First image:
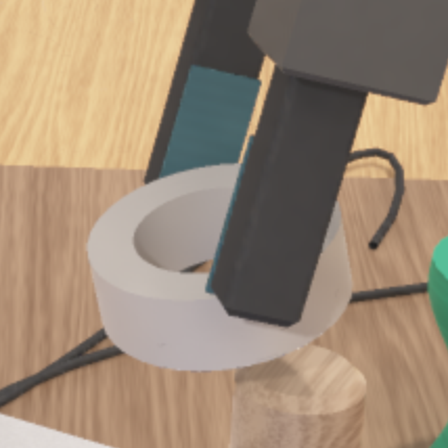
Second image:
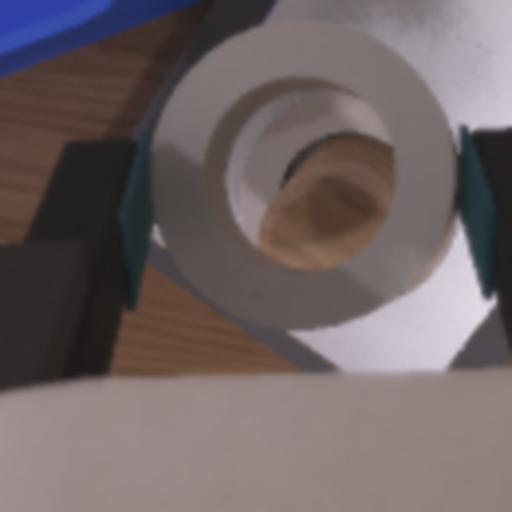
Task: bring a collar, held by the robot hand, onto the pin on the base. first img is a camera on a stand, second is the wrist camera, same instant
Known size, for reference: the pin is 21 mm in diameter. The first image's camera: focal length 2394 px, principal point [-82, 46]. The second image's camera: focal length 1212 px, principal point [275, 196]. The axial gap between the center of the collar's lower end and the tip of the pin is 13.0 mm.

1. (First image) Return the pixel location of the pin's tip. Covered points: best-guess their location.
[301, 369]
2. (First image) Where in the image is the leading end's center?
[226, 299]
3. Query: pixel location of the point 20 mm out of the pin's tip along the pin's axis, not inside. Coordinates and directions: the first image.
[309, 258]
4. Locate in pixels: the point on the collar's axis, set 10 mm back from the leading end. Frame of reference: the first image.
[215, 245]
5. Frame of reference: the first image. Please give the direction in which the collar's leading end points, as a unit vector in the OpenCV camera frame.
[0.21, 0.88, 0.42]
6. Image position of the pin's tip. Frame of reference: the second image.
[324, 247]
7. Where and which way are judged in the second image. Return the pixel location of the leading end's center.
[315, 179]
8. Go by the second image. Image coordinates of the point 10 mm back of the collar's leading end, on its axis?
[302, 175]
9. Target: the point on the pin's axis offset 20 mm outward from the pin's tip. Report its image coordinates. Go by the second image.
[305, 282]
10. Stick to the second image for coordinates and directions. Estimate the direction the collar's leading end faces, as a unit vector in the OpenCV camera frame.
[0.20, 0.03, 0.98]
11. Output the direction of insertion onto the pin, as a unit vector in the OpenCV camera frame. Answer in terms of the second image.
[0.16, -0.19, 0.97]
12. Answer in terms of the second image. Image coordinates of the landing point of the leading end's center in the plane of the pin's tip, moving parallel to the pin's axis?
[326, 163]
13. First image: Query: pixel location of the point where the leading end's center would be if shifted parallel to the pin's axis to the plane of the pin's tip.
[221, 370]
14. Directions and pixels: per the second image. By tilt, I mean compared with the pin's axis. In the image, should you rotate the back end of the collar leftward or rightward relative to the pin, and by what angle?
Rightward, 2°
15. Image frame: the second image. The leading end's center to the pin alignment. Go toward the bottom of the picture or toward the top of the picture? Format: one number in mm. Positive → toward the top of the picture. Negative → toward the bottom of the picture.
-12.8
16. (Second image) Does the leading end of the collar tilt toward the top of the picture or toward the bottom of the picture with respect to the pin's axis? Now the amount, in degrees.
down, 13 deg
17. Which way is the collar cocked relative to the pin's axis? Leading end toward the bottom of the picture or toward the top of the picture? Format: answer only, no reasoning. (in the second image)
down
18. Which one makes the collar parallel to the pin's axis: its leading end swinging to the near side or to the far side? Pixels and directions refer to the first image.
near side
